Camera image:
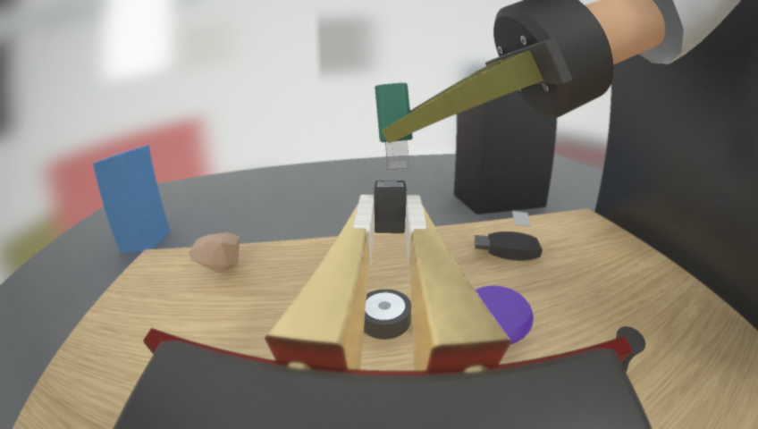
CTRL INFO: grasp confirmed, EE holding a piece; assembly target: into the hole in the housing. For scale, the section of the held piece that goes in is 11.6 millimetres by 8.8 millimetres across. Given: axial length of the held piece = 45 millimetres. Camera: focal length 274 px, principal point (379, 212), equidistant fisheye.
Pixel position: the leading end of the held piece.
(398, 168)
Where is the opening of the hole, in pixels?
(390, 184)
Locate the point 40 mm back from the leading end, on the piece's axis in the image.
(392, 95)
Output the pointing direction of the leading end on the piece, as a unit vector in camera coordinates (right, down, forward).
[0.09, 0.98, 0.19]
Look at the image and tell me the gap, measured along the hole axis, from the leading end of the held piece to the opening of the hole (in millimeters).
5.4 mm
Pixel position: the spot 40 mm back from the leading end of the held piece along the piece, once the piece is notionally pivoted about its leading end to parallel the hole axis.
(399, 92)
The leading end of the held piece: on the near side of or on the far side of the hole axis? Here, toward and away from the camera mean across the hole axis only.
far side
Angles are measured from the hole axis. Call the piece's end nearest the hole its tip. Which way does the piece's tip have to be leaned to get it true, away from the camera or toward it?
Away
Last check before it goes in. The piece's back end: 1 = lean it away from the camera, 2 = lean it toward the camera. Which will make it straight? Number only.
2
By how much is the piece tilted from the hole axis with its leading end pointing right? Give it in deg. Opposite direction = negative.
6
